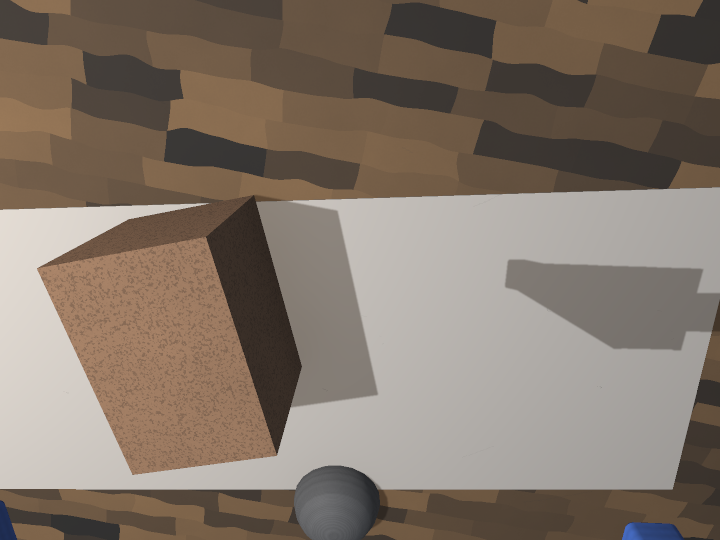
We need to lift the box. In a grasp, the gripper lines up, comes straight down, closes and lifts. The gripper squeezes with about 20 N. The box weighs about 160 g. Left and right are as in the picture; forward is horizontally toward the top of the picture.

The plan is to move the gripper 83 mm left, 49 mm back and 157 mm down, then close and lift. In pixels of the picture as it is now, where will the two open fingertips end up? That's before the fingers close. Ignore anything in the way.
(98, 331) and (291, 335)

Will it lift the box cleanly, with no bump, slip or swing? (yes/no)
yes

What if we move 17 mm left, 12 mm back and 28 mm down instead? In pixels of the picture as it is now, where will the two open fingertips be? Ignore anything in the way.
(45, 459) and (475, 473)

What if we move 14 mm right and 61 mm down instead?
(213, 347) and (568, 355)

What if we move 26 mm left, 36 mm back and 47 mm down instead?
(75, 477) and (423, 489)

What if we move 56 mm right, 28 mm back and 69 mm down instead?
(362, 415) and (684, 424)

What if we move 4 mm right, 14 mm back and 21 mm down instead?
(116, 494) and (580, 510)
